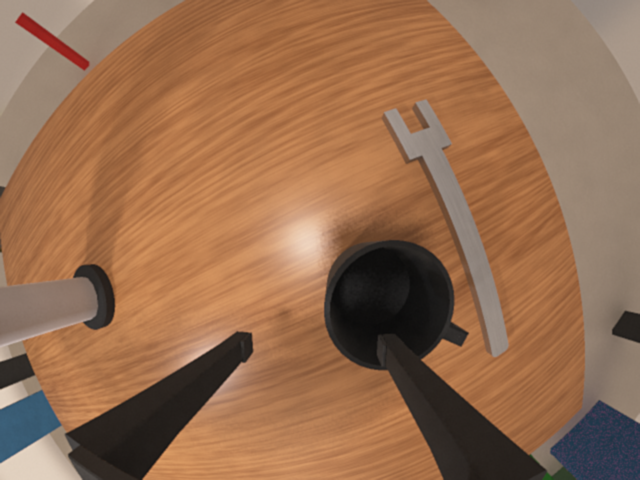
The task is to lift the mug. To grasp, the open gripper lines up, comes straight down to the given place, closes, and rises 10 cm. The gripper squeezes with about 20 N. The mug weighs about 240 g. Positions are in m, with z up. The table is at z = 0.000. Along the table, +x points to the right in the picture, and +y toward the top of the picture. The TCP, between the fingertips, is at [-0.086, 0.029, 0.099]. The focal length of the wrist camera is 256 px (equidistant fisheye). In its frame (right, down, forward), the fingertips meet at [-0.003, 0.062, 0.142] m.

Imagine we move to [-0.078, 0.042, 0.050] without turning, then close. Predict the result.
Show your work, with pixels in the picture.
Open fingertips: [280, 305] and [377, 305]
Their height above the table: 0.050 m
Way in: clear.
The fingers overlap it by 0.044 m from their tips.
Width at the pads: 0.005 m
Once gripped, the pads press on it head-on.
Weight: about 240 g
Center of mass: [383, 296], 0.045 m horizontally from the middle of where it's gripped
The pads can hold that.
Answer: It's held firmly, and lifts cleanly.

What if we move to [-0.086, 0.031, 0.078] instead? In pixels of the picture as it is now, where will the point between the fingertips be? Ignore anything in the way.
[316, 330]

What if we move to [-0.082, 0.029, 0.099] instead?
[321, 345]
